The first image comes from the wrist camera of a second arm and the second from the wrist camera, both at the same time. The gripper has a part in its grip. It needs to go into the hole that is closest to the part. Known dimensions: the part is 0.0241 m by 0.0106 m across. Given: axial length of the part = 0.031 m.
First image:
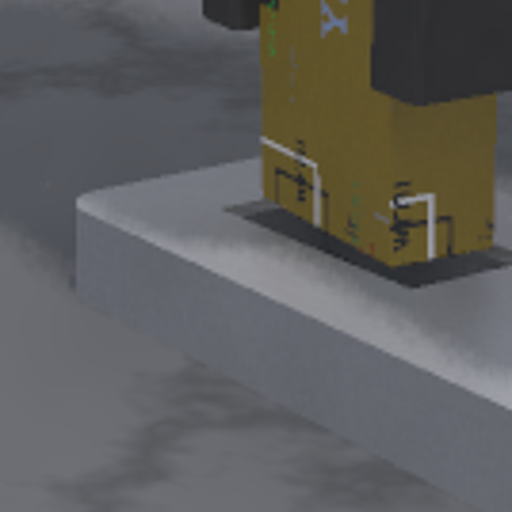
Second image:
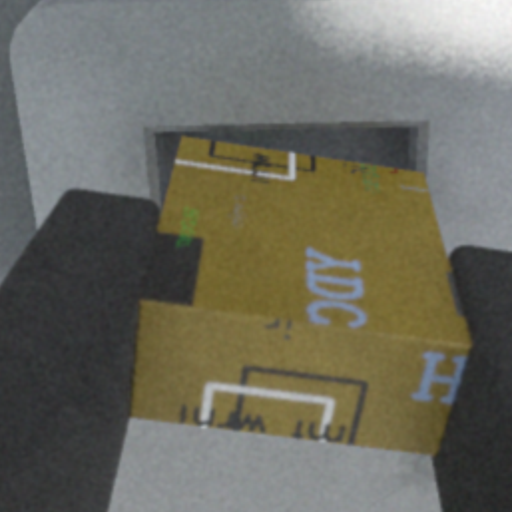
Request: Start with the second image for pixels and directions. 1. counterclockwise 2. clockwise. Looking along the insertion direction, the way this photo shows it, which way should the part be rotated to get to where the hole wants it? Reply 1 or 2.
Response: 1

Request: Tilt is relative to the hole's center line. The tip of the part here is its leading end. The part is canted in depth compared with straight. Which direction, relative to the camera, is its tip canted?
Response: Toward the camera

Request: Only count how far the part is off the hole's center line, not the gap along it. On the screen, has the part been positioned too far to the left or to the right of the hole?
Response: It has been positioned too far to the right.
